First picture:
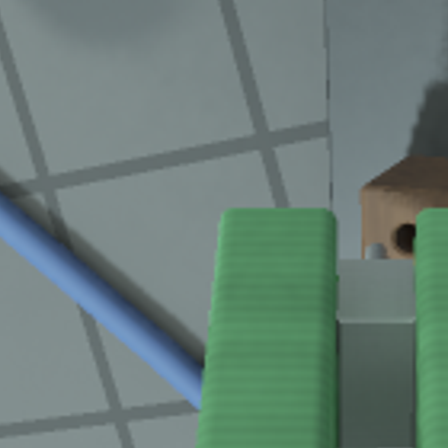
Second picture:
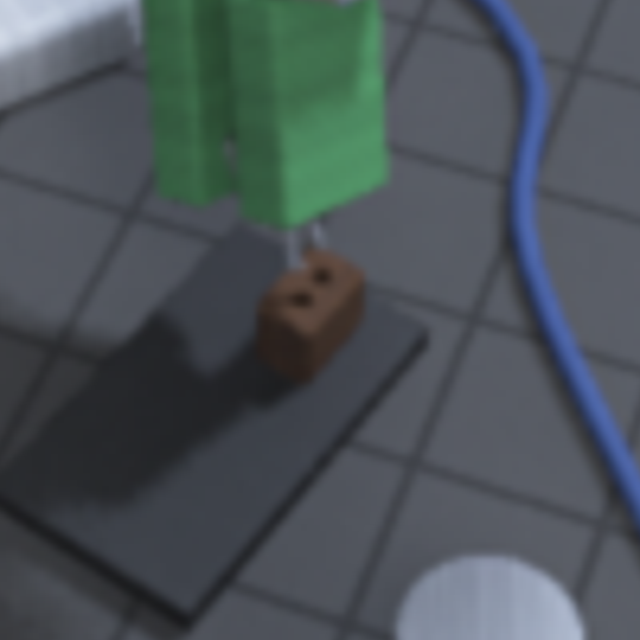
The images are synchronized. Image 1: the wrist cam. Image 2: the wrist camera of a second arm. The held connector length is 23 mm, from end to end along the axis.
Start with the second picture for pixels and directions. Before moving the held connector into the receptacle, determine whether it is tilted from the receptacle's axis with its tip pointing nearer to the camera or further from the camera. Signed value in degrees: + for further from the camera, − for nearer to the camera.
-14
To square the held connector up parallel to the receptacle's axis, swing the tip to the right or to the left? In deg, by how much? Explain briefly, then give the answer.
Tip at (307, 255)
10 mm back along its center line: (288, 199)
If it were straight, that would be at (309, 209)
The difference has a component of 20.6 px to the left
At about 7.3 px/mm, that's 20.6 / 7.3 = 2.8 mm
Its back end leans asin(2.8 / 10) = 16° that way, so its tip points to the right
=> left, 16°
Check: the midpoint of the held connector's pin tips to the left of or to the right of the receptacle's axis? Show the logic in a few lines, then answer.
Tip at (307, 255), receptacle at (311, 287)
Gap along the axis ≈ 8.3 mm
Pushed straight in, it lands at (306, 292)
Its miss has a component of 4.8 px to the left
Scale that way ≈ 7.02 px/mm
Offset = 4.8 / 7.02 = 0.7 mm
=> left
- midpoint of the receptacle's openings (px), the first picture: (408, 265)
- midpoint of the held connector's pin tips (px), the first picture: (376, 280)
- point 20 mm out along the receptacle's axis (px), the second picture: (314, 196)
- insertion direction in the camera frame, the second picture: [-0.01, 0.67, 0.74]
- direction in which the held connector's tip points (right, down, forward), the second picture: [0.27, 0.81, 0.53]
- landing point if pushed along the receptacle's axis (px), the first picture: (408, 253)
